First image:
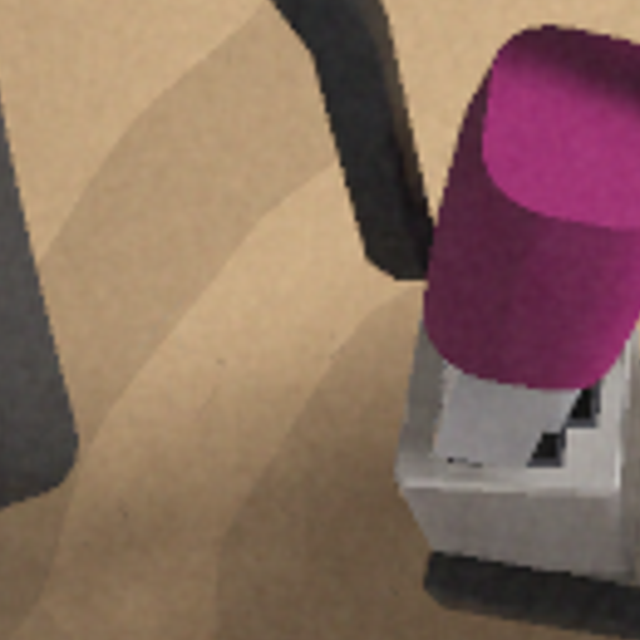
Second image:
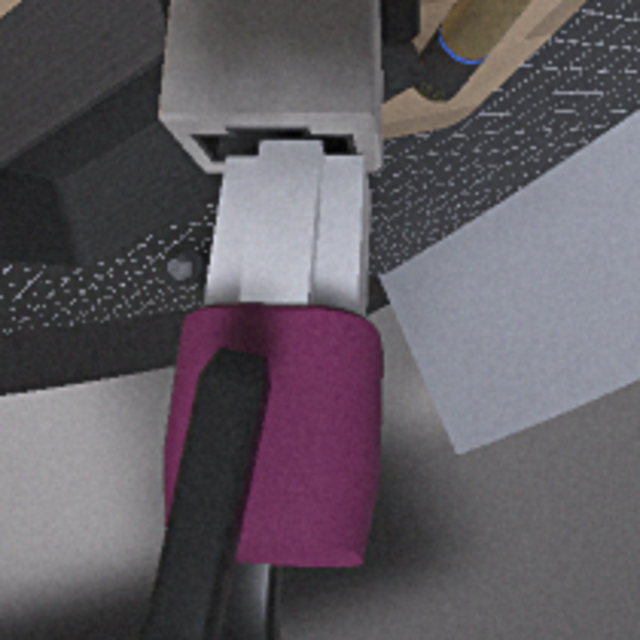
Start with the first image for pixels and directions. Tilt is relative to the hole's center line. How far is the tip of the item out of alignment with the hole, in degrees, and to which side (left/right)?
18 degrees, left

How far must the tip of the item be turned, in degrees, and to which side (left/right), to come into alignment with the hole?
18 degrees, right

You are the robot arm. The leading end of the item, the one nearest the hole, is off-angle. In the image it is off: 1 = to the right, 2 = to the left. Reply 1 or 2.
2

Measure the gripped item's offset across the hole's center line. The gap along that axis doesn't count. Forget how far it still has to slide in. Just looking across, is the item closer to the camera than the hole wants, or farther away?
closer

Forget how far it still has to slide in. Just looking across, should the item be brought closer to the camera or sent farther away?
farther away

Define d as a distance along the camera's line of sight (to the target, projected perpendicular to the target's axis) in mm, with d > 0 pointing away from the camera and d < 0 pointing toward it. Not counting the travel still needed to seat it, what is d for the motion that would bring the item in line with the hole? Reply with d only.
0.9

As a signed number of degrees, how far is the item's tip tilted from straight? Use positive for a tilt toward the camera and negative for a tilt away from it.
-7°

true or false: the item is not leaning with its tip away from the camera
false

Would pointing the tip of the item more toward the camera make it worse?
No

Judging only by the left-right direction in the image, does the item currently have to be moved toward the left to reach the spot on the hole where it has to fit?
No

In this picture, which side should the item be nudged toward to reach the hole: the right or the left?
It should be nudged toward the right.

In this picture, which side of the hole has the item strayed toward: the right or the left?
It has strayed toward the left.
